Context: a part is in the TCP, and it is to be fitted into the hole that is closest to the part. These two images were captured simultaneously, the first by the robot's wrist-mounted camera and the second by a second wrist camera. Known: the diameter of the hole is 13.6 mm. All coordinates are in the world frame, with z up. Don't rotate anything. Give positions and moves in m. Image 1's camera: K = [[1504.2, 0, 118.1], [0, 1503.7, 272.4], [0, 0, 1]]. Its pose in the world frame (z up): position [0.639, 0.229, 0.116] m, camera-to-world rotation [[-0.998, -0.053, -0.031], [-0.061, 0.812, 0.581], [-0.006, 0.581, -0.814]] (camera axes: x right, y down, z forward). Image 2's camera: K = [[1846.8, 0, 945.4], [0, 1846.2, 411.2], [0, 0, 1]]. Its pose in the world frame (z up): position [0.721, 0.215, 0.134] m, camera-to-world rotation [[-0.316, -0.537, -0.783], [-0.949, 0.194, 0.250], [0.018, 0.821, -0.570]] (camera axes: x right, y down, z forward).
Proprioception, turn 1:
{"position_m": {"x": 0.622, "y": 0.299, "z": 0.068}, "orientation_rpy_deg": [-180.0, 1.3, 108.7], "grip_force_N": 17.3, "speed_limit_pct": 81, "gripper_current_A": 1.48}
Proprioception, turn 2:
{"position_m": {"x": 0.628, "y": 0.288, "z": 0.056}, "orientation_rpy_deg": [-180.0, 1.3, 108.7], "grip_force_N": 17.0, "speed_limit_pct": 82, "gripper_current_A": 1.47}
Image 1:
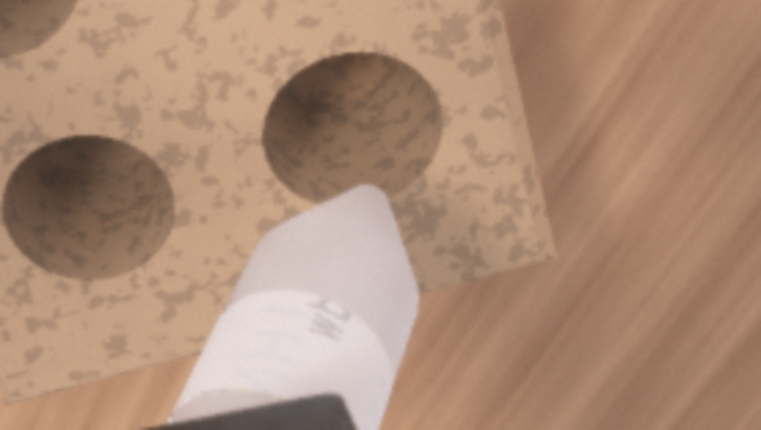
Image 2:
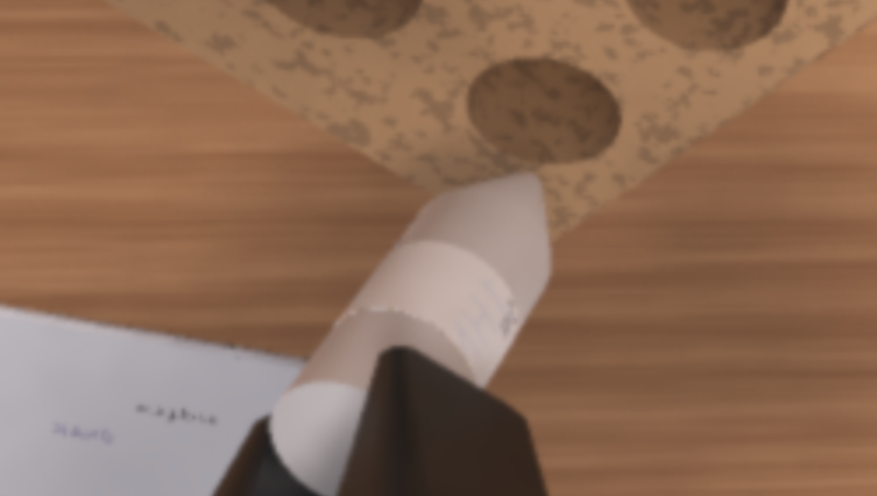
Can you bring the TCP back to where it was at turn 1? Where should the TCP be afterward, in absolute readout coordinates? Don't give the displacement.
{"x": 0.622, "y": 0.299, "z": 0.068}
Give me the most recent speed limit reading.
82%
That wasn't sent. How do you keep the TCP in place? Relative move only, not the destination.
{"x": 0.000, "y": 0.000, "z": 0.000}
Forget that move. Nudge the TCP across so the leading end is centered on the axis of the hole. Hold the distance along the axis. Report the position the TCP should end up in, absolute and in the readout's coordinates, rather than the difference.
{"x": 0.628, "y": 0.287, "z": 0.056}
